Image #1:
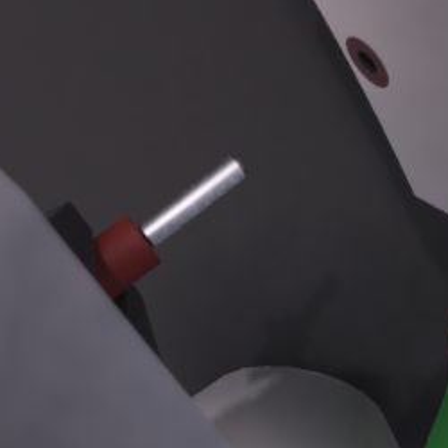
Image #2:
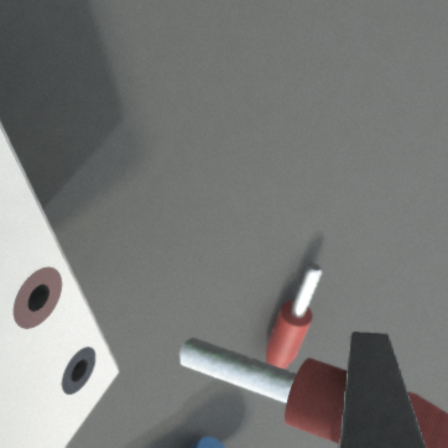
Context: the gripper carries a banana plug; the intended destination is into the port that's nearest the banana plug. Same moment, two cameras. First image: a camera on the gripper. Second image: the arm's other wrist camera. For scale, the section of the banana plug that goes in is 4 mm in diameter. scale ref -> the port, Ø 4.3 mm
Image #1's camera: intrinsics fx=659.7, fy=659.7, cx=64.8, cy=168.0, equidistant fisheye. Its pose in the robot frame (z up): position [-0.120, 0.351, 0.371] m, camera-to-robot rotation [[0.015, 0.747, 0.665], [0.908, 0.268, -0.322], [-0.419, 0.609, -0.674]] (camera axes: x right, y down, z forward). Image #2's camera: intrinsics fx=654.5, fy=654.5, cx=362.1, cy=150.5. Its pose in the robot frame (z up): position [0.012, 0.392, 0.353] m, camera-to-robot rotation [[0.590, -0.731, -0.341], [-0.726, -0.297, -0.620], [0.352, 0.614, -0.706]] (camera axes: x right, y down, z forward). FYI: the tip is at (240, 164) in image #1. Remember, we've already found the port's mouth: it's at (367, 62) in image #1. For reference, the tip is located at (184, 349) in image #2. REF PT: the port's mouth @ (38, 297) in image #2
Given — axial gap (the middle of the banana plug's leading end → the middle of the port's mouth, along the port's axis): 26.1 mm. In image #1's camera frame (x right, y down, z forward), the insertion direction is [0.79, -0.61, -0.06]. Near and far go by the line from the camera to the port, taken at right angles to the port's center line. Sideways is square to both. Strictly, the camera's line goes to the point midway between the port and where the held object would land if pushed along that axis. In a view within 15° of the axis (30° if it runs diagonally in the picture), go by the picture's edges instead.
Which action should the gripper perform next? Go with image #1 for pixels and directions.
It's lined up and straight, so push it straight in.
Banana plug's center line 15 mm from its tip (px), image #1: (160, 225)
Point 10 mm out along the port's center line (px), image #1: (321, 100)
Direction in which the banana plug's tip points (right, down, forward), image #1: [0.79, -0.60, -0.06]
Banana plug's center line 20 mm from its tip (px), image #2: (312, 395)
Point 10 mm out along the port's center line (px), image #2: (92, 316)
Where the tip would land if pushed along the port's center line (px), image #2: (38, 297)
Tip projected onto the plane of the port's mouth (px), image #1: (367, 62)
